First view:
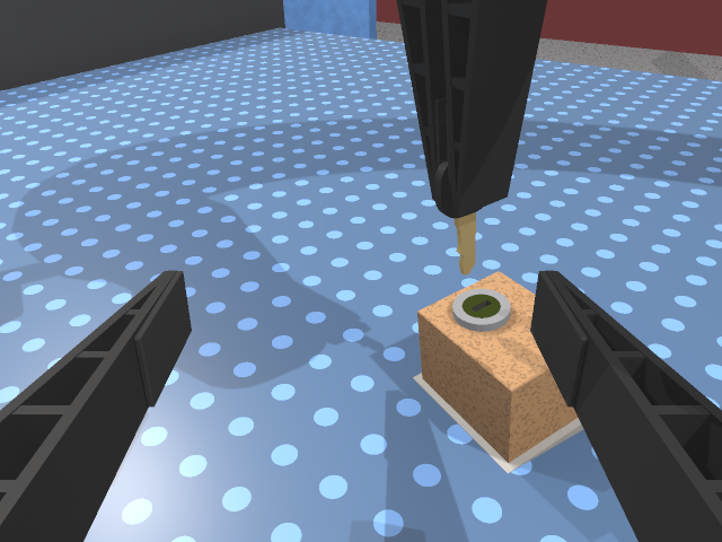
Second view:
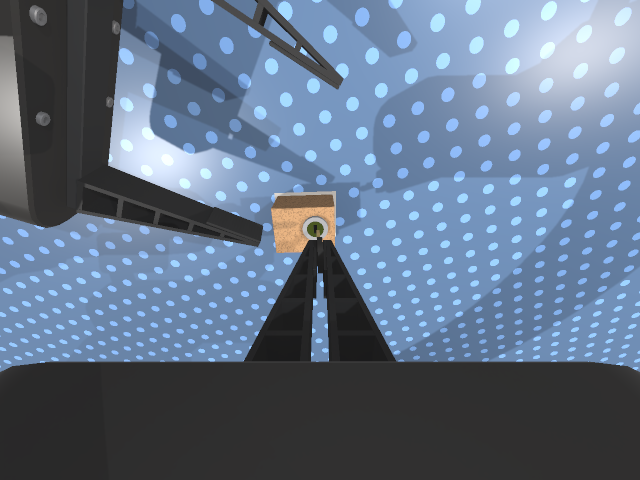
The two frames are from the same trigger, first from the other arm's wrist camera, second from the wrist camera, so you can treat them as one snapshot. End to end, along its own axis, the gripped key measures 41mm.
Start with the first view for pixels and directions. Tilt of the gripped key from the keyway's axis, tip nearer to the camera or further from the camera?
Nearer
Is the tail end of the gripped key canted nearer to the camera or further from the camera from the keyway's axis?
Further
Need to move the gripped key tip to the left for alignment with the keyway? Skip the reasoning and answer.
No
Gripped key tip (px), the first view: x=465, y=273
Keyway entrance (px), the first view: x=481, y=305
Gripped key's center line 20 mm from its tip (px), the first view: x=464, y=217
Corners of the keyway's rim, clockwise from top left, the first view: x=470, y=308, x=487, y=300, x=491, y=303, x=475, y=312
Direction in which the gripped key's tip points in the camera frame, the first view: [0.10, 0.85, 0.52]
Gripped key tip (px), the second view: x=317, y=231
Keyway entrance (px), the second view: x=315, y=229
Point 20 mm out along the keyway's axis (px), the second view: x=314, y=241
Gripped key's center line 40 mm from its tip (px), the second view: x=320, y=263
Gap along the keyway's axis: 15 mm
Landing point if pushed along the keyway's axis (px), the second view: x=318, y=223
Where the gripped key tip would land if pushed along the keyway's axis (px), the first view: x=465, y=308
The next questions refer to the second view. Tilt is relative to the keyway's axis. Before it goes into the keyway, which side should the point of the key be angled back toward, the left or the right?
It should be angled back toward the right.
